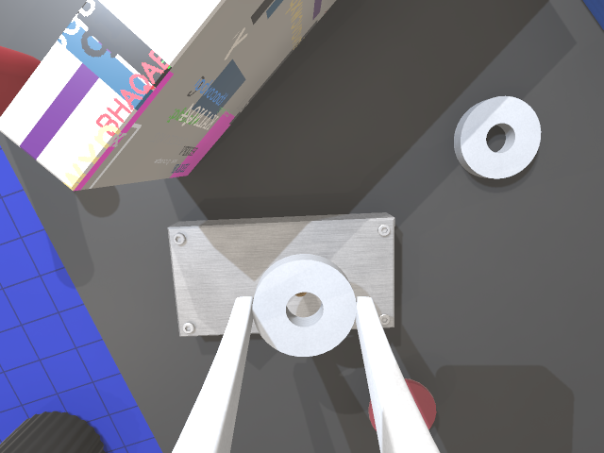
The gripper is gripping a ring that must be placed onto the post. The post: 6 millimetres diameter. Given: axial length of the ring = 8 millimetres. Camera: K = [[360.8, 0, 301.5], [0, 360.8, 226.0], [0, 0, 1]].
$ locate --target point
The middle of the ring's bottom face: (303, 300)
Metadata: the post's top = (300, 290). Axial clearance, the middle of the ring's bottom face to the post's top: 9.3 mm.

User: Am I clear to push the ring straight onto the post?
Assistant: Yes. It's lined up and straight, so slide it straight on.
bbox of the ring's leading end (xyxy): [254, 253, 352, 345]
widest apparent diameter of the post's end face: 14 px
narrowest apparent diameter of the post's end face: 14 px
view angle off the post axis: 20°
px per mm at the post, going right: 2.4
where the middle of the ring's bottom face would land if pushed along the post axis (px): (303, 292)
